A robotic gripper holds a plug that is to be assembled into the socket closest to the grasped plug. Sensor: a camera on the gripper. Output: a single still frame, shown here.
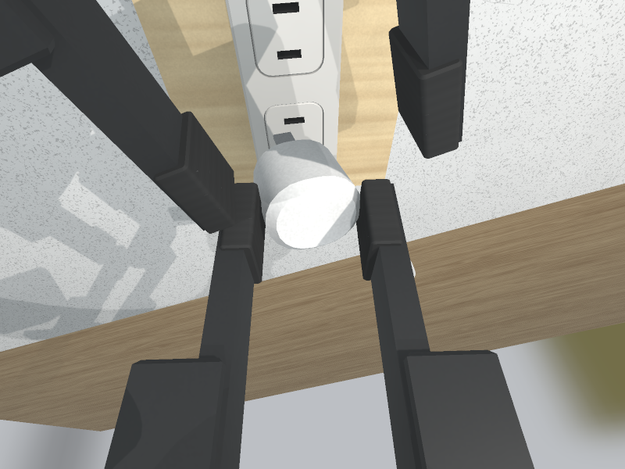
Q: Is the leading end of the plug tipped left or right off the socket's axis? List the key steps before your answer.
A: Leading end at (283, 151)
30 mm back along its center line: (304, 194)
If it were straight, that would be at (290, 214)
The difference has a component of 16.1 px right
At about 3.27 px/mm, that's 16.1 / 3.27 = 4.9 mm
Its rear end leans asin(4.9 / 30) = 9° that way, so its leading end points left
=> Left
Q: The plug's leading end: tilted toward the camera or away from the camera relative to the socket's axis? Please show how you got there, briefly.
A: If it were straight, the plug would be seen about 40° from end-on
It's seen about 27° from end-on
Its rear end leans 40 - 27 = 13° toward the camera, so its leading end points away from the camera
=> Away
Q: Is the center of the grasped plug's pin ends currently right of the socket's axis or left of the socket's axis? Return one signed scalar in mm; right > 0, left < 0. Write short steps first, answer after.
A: Leading end at (283, 151), socket at (295, 135)
Gap along the axis ≈ 6.8 mm
Pushed straight in, it lands at (282, 139)
Its miss has a component of 13.4 px left
Scale that way ≈ 2.67 px/mm
Offset = 13.4 / 2.67 = 5.0 mm
=> -5.0
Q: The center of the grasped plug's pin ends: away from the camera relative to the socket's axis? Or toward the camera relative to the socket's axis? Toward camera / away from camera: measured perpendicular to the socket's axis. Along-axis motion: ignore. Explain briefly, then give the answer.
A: Leading end at (283, 151), socket at (295, 135)
Gap along the axis ≈ 6.8 mm
Pushed straight in, it lands at (282, 139)
Its miss has a component of 2.8 px away from the camera
Scale that way ≈ 2.18 px/mm
Offset = 2.8 / 2.18 = 1.3 mm
=> Away
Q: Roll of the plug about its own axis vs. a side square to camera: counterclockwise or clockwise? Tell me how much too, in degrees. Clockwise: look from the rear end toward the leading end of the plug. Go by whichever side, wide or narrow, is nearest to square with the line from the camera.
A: Clockwise, 17°
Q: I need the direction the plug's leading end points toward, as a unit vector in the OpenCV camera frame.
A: [-0.27, -0.60, 0.76]
